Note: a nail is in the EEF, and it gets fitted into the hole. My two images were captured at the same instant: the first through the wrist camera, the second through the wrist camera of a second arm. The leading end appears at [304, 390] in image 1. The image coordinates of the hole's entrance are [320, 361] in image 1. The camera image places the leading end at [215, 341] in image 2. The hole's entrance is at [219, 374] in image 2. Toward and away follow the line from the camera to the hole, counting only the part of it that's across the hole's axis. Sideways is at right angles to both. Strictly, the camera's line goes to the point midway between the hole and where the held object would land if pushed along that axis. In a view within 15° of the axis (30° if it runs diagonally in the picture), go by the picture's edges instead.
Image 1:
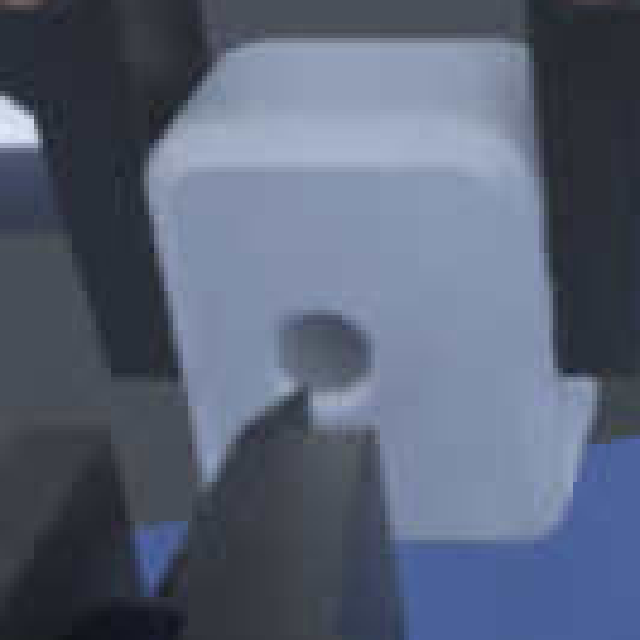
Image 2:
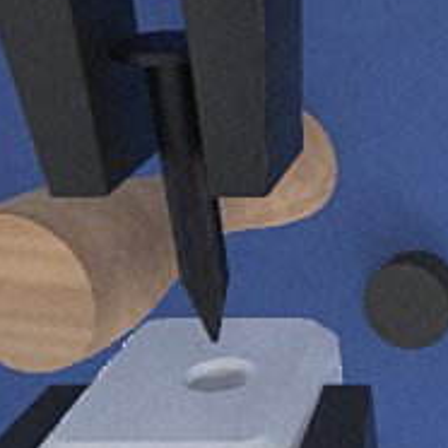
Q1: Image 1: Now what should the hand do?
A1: It's lined up and straight, so push it straight in.
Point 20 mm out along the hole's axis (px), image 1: [239, 528]
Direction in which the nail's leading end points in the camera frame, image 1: [0.01, -0.49, 0.87]
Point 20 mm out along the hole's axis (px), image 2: [191, 197]
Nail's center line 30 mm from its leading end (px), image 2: [170, 58]
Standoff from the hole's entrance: 4.1 mm
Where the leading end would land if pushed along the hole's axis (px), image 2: [220, 375]
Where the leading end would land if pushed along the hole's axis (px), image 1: [319, 359]
